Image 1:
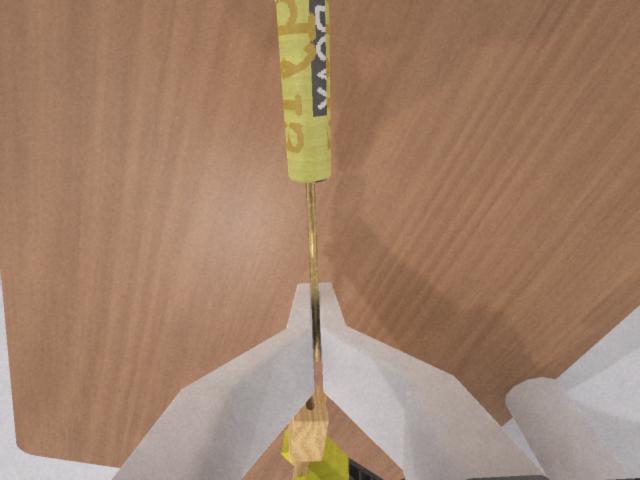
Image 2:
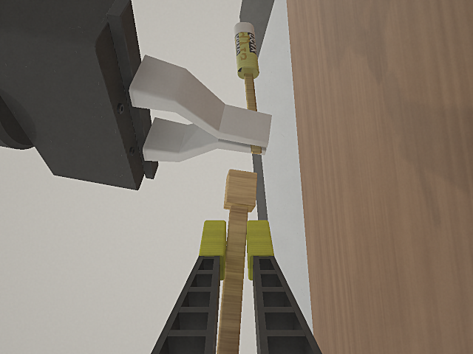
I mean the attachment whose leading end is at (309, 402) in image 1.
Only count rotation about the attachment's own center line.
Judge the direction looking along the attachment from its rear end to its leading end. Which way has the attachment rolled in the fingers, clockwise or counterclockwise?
Clockwise
